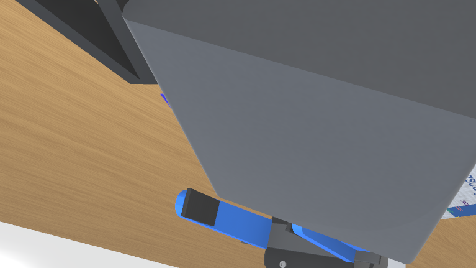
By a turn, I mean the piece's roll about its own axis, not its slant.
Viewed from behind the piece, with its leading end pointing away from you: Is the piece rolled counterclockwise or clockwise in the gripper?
clockwise
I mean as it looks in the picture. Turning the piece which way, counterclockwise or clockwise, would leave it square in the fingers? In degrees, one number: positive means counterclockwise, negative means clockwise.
22
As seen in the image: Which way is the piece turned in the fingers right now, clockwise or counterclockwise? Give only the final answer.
clockwise
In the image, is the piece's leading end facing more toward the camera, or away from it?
away
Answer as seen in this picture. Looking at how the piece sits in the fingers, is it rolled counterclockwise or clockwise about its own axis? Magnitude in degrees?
clockwise, 22°
